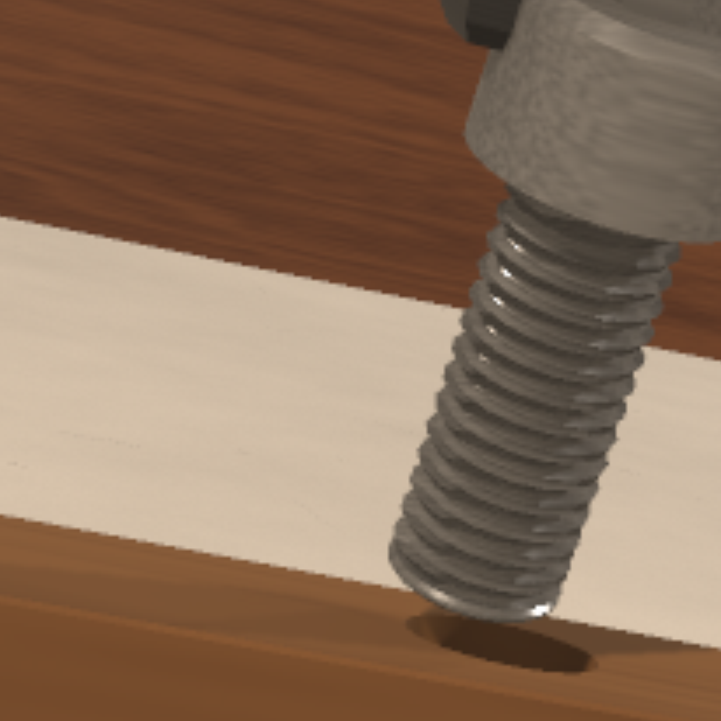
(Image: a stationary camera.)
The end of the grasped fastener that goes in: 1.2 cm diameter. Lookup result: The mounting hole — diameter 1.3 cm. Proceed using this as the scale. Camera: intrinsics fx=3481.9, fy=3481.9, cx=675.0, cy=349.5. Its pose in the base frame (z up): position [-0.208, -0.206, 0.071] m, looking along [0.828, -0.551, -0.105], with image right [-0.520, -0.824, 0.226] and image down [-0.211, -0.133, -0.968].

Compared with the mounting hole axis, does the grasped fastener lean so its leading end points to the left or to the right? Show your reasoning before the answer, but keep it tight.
Leading end at [471, 578]
30 mm back along its center line: [611, 163]
If it were straight, that would be at [574, 127]
The difference has a component of 44.3 px to the right
At about 15.93 px/mm, that's 44.3 / 15.93 = 2.8 mm
Its tail end leans asin(2.8 / 30) = 5° that way, so its leading end points to the left
Final answer: left
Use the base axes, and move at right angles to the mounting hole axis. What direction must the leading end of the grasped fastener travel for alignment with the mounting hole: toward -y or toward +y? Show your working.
Move to the right ≈ 2.9 mm, along [-0.52, -0.85, 0.00]
Move further from the camera ≈ 0.8 mm, along [0.85, -0.52, 0.00]
y: 2.9 × -0.85 + 0.8 × -0.52 = -2.9 mm
Final answer: -y
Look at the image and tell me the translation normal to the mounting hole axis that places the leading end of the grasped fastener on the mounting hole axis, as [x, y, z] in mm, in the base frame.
[-0.8, -2.9, 0.0]
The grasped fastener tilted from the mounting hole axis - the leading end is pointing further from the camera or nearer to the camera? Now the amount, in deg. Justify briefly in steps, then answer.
If it were straight, the grasped fastener would be seen about 80° from end-on
It's seen about 64° from end-on
Its tail end leans 80 - 64 = 16° nearer to the camera, so its leading end points further from the camera
Final answer: further, 16°
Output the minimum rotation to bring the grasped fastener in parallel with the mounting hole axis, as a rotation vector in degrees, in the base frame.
[4, 16, 0]
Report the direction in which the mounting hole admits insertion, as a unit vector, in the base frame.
[0.00, 0.00, -1.00]
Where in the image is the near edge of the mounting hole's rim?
[498, 663]
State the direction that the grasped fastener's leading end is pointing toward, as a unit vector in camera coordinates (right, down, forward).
[-0.31, 0.88, 0.37]
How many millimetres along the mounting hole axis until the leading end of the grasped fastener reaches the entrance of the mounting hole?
3.9 mm
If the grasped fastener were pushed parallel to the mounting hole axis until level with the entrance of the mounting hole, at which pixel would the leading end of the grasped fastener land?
[458, 635]
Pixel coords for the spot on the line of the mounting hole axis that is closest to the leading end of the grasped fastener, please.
[515, 586]
